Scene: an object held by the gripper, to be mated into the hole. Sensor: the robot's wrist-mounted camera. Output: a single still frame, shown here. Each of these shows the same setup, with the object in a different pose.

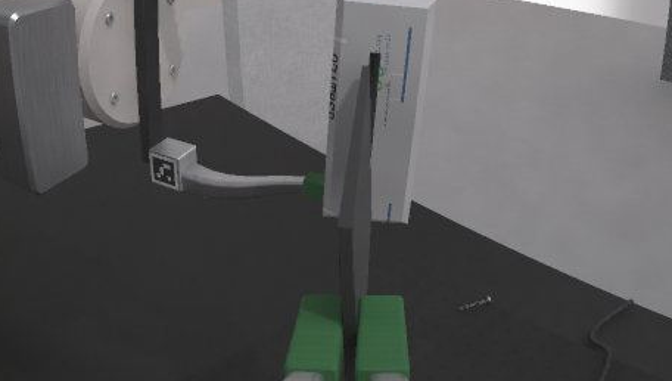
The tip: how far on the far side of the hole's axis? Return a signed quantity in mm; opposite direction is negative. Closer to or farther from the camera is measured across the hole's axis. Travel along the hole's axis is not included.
+3
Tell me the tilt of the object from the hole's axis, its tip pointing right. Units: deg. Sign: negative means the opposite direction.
0.0
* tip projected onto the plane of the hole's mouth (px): (367,138)
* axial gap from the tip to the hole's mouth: 3 mm

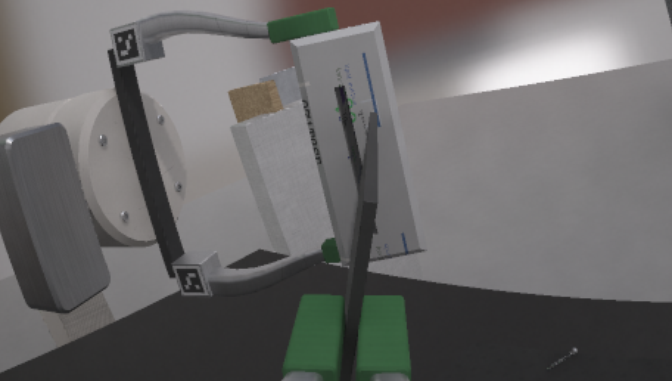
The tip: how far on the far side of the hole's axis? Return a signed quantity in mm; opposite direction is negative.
+8
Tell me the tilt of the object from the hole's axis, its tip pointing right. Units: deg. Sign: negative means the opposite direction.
0.0
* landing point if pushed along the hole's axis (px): (363,186)
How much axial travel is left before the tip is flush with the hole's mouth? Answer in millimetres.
Can't tell exactly from nearly end-on: roughly 0 to 9 mm. A side view would help.

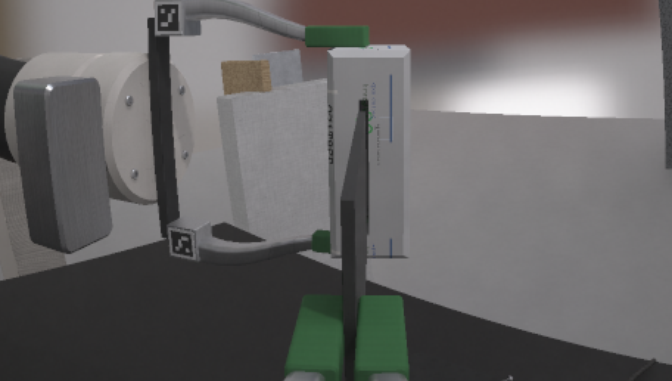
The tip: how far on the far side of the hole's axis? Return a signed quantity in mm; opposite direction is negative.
0
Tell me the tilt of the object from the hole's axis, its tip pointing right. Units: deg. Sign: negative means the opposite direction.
0.0
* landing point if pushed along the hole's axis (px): (364,169)
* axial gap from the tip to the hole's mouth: 23 mm

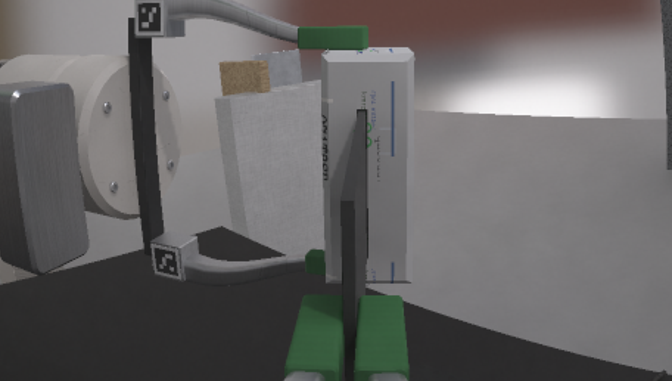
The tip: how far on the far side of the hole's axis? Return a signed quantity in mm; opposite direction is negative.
0
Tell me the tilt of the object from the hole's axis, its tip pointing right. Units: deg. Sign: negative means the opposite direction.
0.0
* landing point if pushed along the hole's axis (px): (362,187)
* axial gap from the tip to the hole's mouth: 0 mm

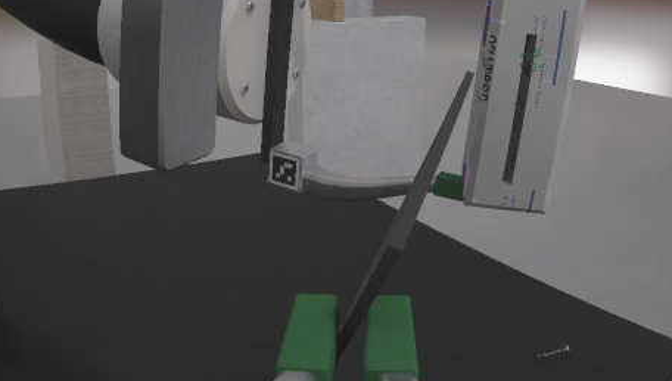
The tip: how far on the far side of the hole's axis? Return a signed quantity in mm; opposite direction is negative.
+1
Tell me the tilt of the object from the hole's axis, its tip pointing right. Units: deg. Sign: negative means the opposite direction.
+10.4
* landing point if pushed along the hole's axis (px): (438,130)
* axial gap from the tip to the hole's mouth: 11 mm
